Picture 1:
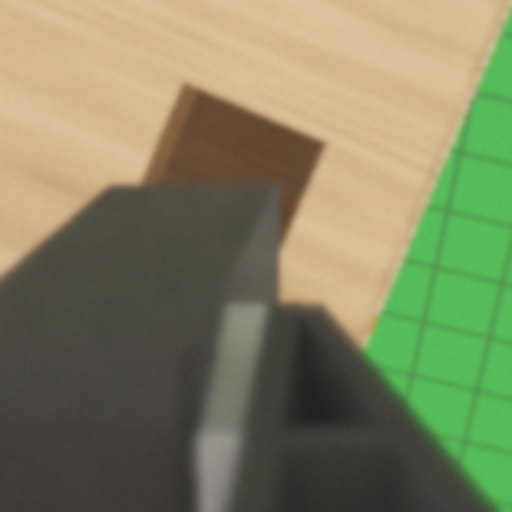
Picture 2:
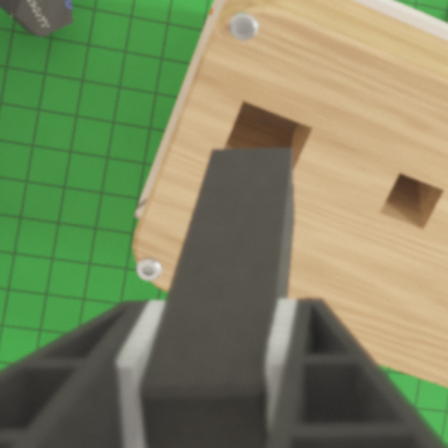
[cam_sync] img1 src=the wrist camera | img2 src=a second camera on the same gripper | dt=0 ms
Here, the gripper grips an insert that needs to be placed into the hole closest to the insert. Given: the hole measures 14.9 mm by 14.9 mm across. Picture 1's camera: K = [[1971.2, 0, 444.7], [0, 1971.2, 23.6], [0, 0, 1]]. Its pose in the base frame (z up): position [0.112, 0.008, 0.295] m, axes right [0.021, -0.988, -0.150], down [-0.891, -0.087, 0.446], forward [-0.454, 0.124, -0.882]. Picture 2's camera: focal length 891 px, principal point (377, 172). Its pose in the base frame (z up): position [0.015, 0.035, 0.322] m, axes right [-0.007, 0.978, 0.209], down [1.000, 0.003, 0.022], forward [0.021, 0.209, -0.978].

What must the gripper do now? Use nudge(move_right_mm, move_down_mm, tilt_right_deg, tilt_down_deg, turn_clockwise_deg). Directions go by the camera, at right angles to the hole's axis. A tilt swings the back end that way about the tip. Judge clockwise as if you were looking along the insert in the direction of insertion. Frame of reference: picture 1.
nudge(0.4, -3.8, 1, 0, 24)
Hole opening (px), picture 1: (225, 184)
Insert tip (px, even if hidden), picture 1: (196, 264)
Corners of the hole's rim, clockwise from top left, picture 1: (182, 80), (328, 142), (266, 286), (121, 225)
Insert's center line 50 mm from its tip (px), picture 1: (102, 412)
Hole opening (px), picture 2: (264, 145)
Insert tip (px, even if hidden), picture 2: (254, 181)
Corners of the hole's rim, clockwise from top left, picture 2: (242, 100), (312, 127), (285, 188), (217, 163)
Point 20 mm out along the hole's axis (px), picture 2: (255, 190)
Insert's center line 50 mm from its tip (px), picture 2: (222, 357)
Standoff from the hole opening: 0.0240 m
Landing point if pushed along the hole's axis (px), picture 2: (265, 128)
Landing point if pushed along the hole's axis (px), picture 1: (221, 224)
